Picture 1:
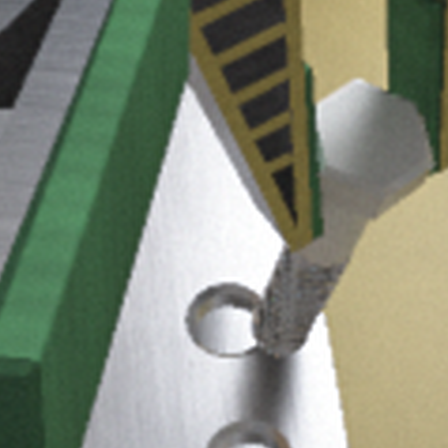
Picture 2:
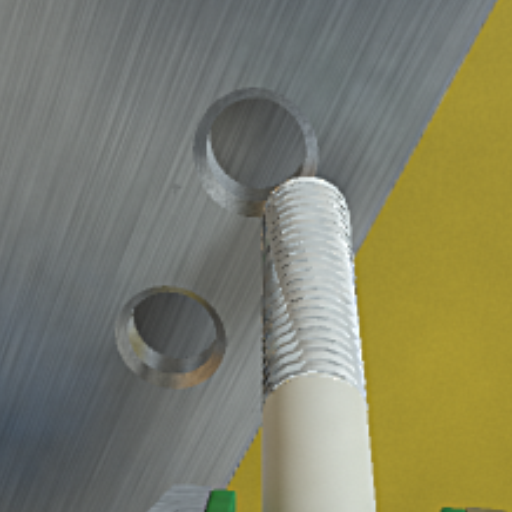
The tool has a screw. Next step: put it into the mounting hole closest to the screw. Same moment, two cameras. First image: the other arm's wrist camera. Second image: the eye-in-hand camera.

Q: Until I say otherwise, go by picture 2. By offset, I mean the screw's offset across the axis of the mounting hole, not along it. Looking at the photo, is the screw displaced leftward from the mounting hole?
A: No
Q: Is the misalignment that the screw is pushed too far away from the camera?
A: Yes
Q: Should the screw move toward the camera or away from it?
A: toward
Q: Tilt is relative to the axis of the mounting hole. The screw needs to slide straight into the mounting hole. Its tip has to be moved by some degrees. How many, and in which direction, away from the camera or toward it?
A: 9.7 degrees, away from the camera.
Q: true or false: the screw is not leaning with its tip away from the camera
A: true
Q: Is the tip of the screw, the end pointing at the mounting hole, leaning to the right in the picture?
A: No
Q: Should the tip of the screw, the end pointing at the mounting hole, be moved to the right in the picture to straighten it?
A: Yes
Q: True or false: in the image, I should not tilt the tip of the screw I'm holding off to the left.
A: True
